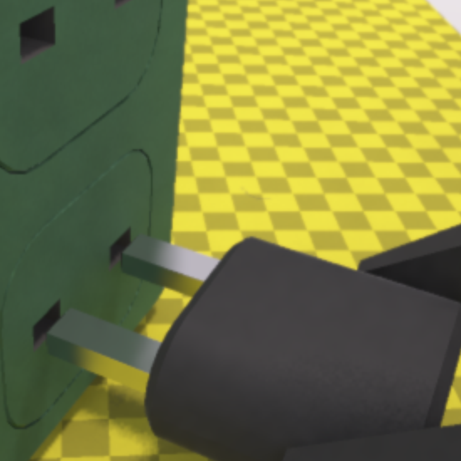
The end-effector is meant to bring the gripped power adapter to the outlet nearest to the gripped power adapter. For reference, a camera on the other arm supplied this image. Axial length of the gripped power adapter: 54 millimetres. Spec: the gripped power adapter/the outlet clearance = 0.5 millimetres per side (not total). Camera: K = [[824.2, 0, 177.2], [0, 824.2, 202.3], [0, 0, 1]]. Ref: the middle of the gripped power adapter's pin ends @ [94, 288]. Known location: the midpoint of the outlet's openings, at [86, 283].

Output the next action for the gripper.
It's lined up and straight, so guide it straight in.
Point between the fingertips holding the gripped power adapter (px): [334, 384]
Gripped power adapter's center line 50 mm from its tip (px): [413, 405]
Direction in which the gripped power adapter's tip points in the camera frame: [-0.90, -0.28, 0.33]
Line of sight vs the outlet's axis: 66°
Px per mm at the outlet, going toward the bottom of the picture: 6.4
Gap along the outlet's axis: 0.16 cm
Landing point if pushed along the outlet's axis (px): [86, 284]
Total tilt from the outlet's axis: 0°
